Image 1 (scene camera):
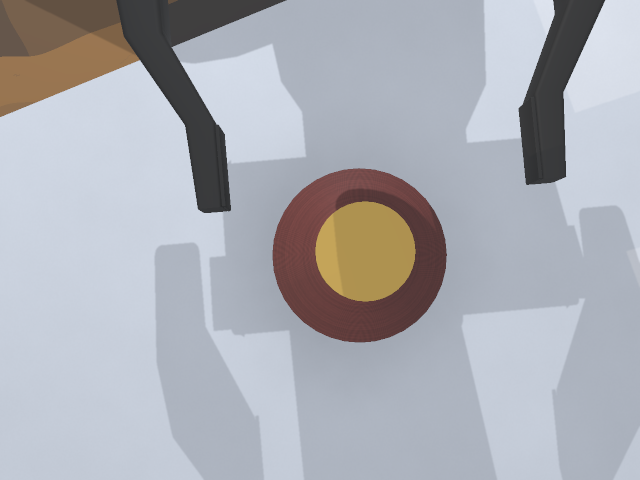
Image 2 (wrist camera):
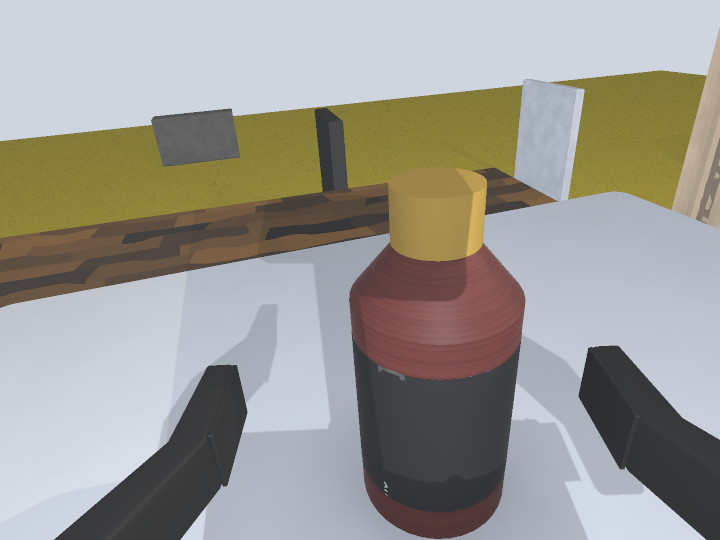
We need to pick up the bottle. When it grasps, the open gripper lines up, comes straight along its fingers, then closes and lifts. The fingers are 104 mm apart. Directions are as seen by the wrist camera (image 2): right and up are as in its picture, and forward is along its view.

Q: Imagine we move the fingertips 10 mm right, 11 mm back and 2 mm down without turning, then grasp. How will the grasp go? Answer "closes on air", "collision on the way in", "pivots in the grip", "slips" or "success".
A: closes on air

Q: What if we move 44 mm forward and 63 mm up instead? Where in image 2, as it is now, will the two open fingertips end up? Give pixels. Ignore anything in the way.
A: [269, 205] and [530, 190]

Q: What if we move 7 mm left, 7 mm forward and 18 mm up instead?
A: [227, 327] and [551, 310]

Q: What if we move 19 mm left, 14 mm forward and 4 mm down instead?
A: [195, 389] and [504, 374]

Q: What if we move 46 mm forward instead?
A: [270, 360] and [529, 347]

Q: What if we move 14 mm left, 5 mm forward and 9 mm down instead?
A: [204, 413] and [531, 398]

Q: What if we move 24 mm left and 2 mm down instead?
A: [163, 393] and [502, 377]

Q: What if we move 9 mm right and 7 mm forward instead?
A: [275, 383] and [600, 367]
